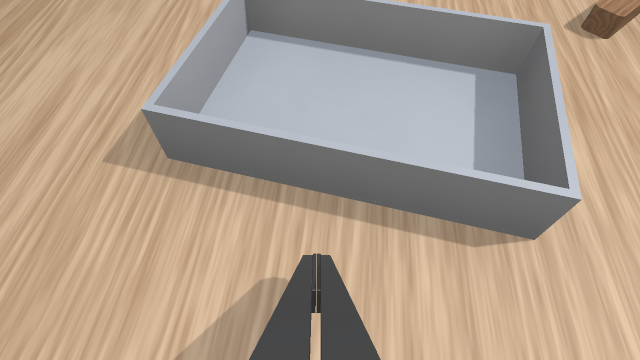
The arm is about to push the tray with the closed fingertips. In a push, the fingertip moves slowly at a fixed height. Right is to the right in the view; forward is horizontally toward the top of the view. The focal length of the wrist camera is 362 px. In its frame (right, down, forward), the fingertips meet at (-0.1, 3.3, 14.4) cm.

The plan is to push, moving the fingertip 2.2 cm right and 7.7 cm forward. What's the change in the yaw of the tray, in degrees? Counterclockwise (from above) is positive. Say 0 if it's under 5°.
0
